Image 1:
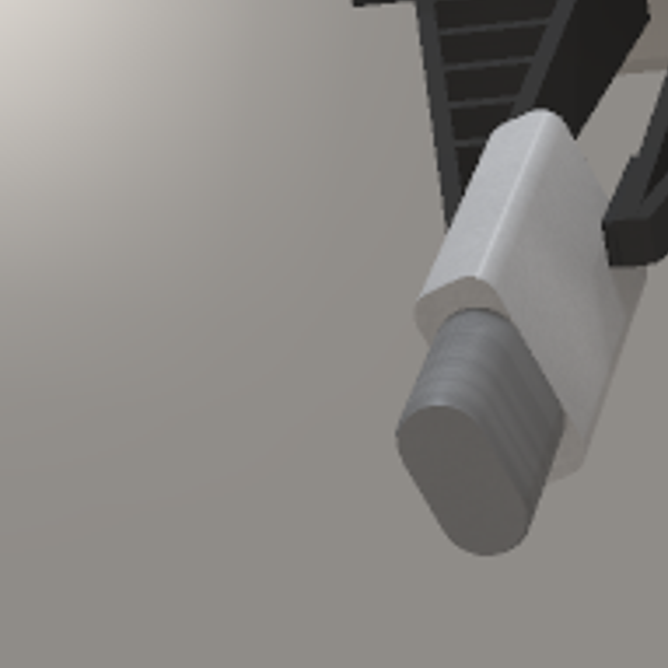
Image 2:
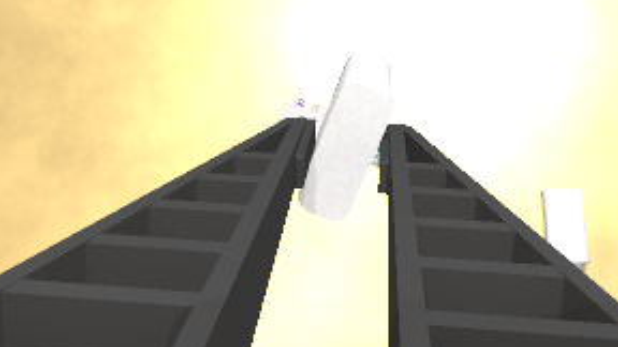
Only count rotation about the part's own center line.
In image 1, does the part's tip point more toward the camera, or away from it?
Toward
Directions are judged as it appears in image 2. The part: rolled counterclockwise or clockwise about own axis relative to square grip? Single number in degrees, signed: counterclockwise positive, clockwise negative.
-20
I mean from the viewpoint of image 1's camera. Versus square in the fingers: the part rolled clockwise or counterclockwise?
Counterclockwise
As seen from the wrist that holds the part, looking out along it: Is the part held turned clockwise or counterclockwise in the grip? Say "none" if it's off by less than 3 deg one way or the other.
Clockwise
